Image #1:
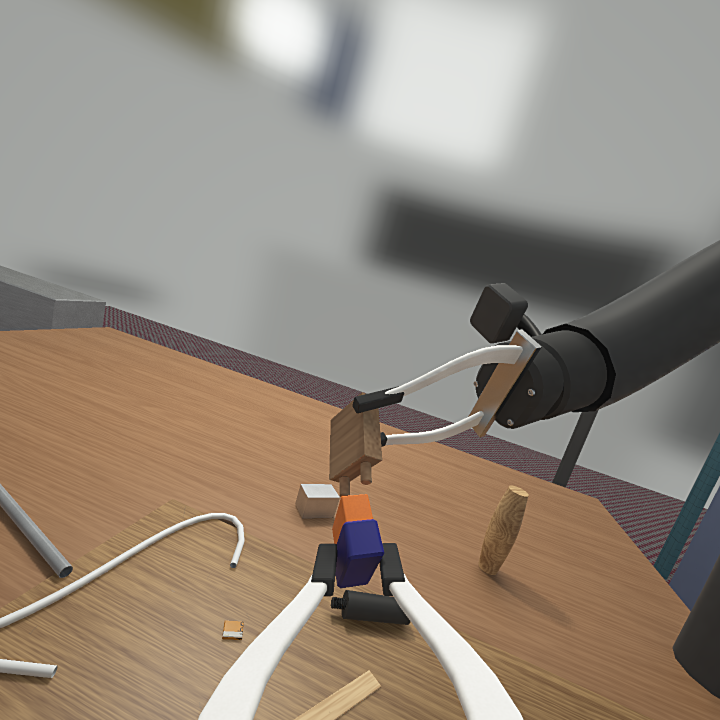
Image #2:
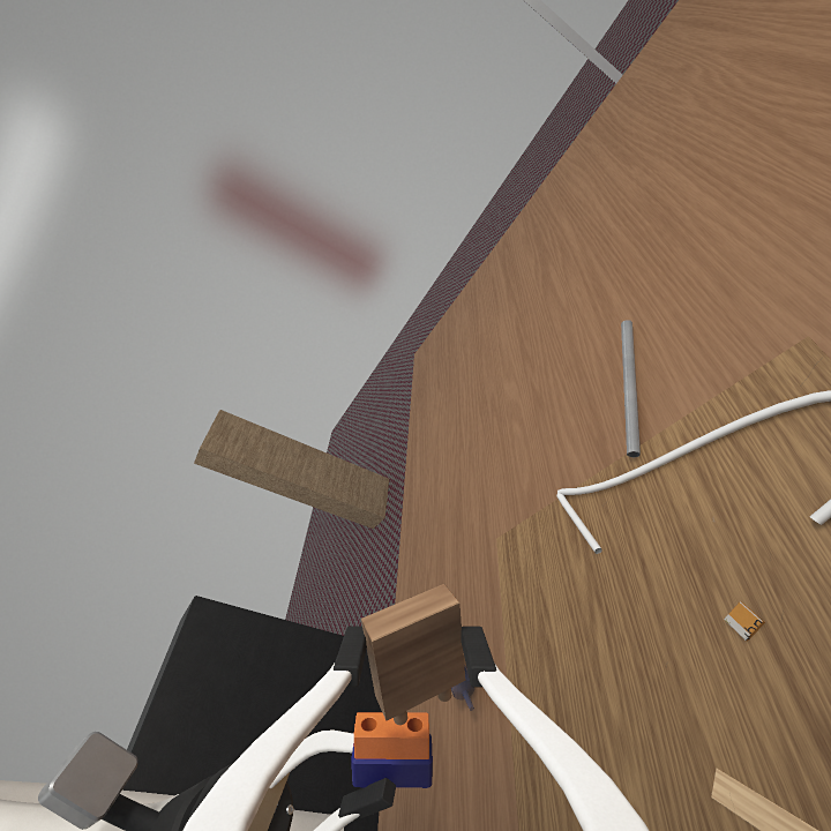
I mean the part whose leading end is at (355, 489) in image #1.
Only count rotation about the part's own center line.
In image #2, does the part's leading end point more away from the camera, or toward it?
away
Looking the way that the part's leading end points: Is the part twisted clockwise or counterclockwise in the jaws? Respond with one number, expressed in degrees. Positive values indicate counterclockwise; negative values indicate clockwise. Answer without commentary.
25.3
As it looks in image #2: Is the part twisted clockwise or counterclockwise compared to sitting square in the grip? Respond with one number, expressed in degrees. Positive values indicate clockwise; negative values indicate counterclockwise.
-25.3
